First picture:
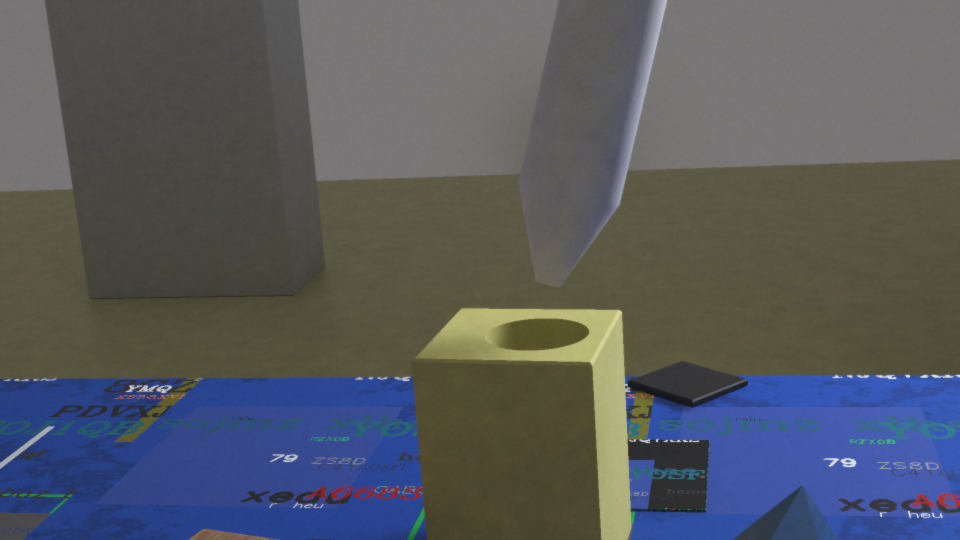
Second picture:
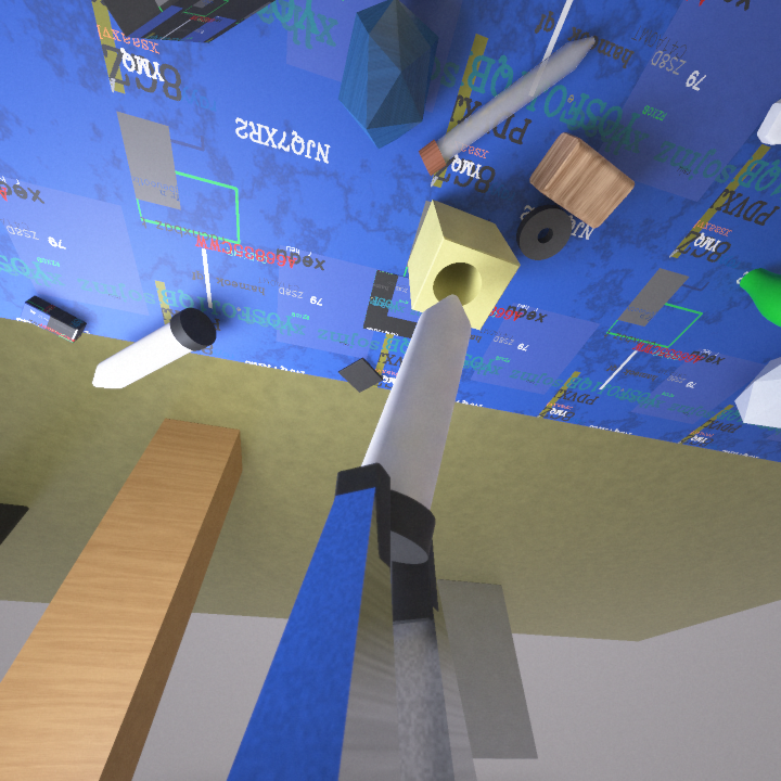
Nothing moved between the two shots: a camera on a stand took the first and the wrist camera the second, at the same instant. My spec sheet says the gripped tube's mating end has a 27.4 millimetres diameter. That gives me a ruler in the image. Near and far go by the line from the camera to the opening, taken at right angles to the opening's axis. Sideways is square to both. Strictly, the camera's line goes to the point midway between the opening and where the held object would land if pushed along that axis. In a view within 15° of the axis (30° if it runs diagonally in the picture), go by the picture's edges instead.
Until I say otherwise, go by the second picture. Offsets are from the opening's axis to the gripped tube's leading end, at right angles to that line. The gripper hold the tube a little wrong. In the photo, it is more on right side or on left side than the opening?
Left side

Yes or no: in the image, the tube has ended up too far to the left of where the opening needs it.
Yes

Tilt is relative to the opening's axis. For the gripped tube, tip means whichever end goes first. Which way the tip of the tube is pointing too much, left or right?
It points too much to the right.
